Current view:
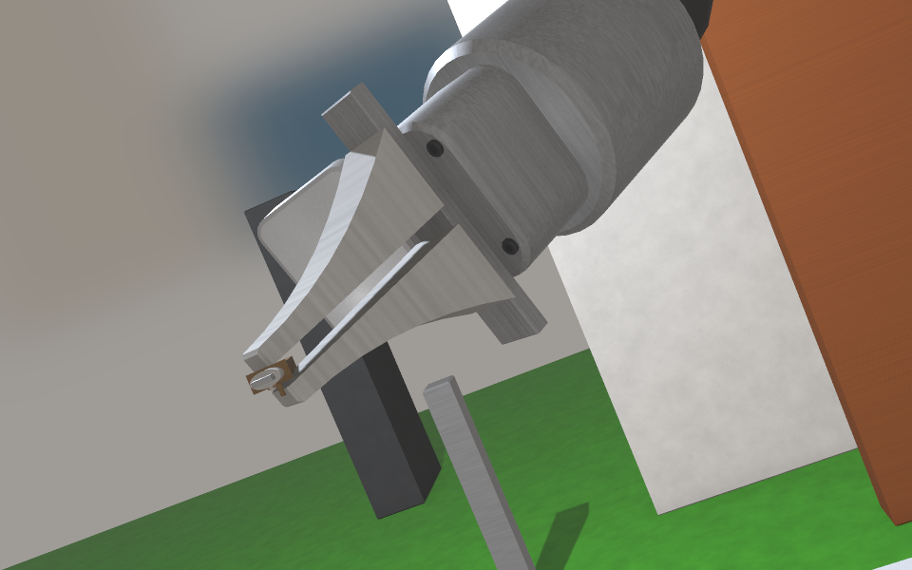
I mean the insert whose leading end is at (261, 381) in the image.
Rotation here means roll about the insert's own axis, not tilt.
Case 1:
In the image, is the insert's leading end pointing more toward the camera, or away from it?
Toward
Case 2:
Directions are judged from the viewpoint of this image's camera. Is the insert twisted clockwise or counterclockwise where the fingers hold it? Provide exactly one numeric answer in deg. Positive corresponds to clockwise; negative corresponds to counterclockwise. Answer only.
16
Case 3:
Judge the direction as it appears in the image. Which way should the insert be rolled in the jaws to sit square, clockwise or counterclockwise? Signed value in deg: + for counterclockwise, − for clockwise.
16
